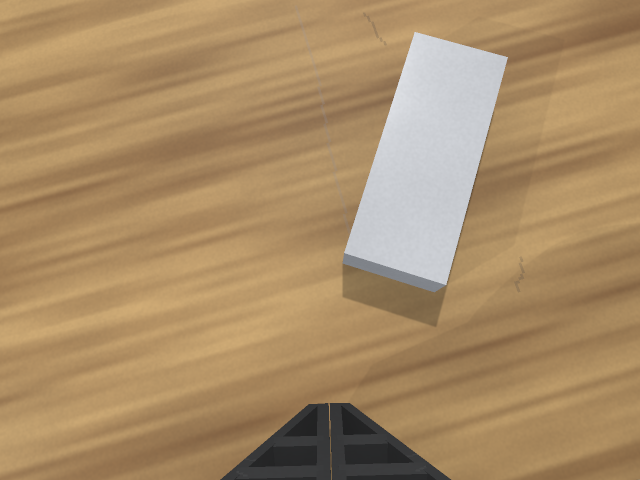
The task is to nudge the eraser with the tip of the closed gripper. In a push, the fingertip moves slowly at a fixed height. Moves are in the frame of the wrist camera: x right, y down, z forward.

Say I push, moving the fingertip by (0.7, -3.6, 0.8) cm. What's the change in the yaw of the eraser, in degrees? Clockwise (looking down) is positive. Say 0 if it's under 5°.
6

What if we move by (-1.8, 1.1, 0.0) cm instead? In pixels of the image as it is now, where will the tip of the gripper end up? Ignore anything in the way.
(236, 473)
